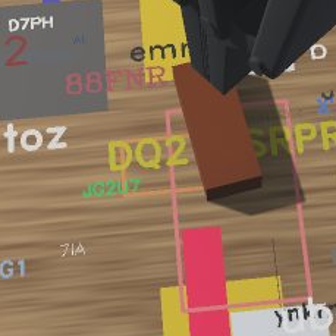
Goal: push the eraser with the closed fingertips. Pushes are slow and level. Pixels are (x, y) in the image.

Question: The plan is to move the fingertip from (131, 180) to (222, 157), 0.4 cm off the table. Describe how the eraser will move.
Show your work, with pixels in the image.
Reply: In the image, it goes mostly right.
The center of mass is at (216, 126).
The push's line passes below the center of mass.
Pushing right, below the center of mass, turns it counterclockwise.
Answer: It slides, and turns counterclockwise by about 35° (seen from above).
